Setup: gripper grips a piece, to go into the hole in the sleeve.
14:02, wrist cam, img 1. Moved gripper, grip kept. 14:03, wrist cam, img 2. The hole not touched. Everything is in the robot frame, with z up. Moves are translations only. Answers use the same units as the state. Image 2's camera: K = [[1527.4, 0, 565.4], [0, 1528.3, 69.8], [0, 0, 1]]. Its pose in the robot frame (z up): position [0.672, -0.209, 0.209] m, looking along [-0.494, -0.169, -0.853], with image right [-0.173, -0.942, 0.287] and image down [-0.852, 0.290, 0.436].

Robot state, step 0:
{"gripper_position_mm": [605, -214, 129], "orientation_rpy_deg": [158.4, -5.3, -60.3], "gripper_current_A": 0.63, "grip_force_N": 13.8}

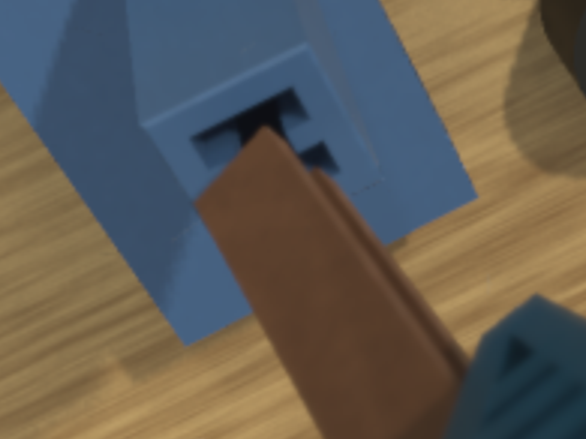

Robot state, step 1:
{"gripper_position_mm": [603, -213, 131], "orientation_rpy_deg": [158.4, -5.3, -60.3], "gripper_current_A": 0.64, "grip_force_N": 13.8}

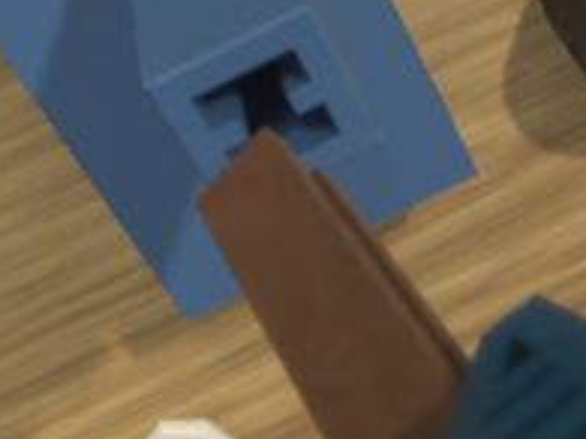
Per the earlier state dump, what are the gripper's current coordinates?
[603, -213, 131]

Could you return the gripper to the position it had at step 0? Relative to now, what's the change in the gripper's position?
[2, -1, -2]

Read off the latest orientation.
[158.4, -5.3, -60.3]

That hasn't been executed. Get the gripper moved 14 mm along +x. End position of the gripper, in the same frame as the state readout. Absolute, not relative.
[617, -213, 131]
